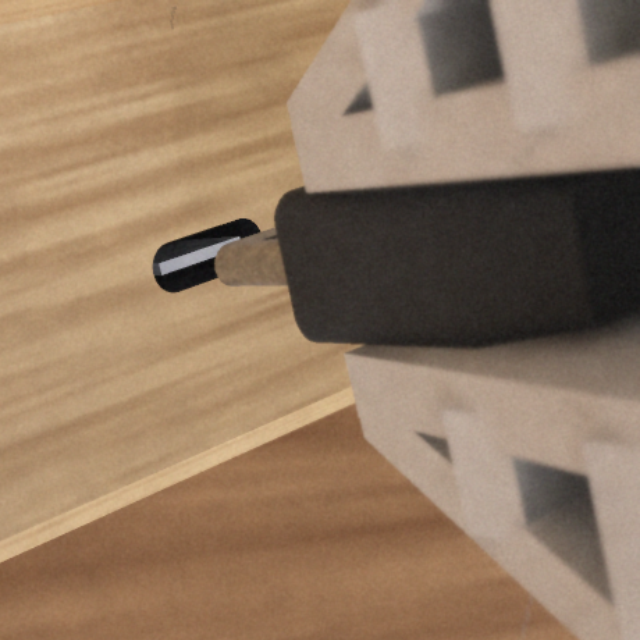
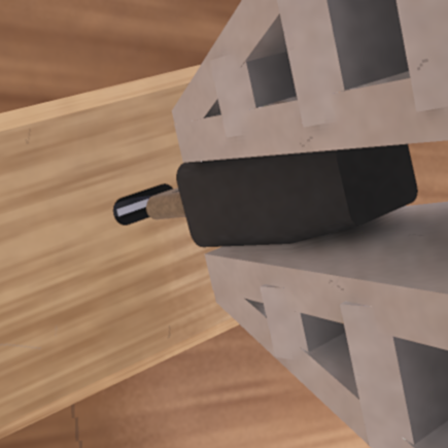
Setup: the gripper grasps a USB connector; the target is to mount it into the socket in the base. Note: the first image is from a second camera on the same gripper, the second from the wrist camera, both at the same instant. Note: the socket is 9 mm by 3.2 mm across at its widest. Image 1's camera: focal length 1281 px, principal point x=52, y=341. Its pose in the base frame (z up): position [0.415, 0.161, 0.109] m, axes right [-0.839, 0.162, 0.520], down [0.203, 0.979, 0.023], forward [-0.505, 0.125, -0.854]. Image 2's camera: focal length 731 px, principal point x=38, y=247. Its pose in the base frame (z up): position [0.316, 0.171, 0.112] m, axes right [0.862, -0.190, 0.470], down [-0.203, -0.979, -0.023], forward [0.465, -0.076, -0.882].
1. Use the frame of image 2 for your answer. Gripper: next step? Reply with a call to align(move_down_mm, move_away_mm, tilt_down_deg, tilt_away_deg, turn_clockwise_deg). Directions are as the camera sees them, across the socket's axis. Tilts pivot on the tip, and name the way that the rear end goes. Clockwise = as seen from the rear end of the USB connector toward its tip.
align(0.0, 0.0, 0, 0, 0)
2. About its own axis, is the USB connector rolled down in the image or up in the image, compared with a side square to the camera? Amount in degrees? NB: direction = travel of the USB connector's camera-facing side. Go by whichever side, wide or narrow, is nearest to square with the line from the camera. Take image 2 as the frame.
Down, 9°
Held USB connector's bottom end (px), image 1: x=265, y=251
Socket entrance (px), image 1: x=209, y=254
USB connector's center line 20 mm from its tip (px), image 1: x=556, y=237
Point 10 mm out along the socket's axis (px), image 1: x=320, y=248
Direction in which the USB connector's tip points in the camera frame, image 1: [-0.52, -0.03, 0.85]
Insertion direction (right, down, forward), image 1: [-0.52, -0.02, 0.85]
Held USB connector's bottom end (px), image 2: x=175, y=200
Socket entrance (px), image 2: x=145, y=204
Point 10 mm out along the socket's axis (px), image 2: x=205, y=196
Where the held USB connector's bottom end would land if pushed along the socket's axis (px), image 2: x=145, y=204
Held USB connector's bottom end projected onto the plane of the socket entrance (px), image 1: x=209, y=254
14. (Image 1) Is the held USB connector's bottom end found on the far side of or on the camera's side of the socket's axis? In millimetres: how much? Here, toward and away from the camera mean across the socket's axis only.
0.0 mm
